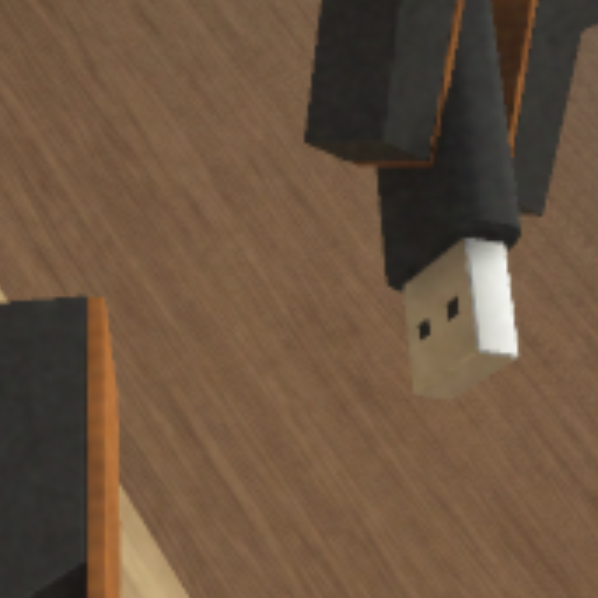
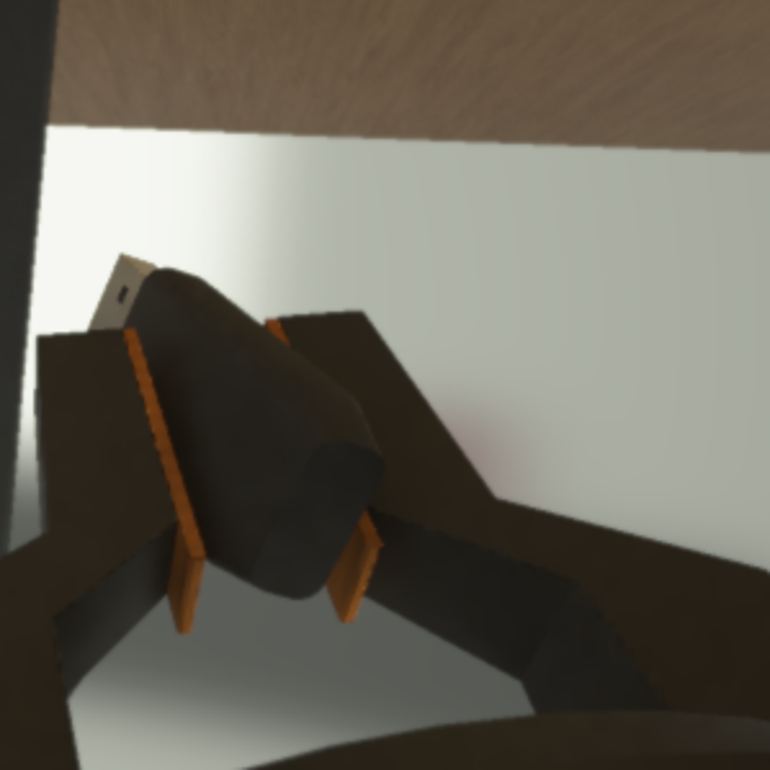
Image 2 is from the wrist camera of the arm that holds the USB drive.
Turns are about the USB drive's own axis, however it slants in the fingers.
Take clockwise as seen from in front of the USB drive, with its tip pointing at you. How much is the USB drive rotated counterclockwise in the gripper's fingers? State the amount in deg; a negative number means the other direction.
24
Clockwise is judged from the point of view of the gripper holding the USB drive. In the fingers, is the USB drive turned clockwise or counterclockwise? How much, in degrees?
clockwise, 24°
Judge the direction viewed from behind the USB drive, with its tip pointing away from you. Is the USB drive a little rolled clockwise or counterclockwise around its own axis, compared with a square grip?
clockwise
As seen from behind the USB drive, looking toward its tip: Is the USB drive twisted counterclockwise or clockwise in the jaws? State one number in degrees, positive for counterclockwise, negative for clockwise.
-24
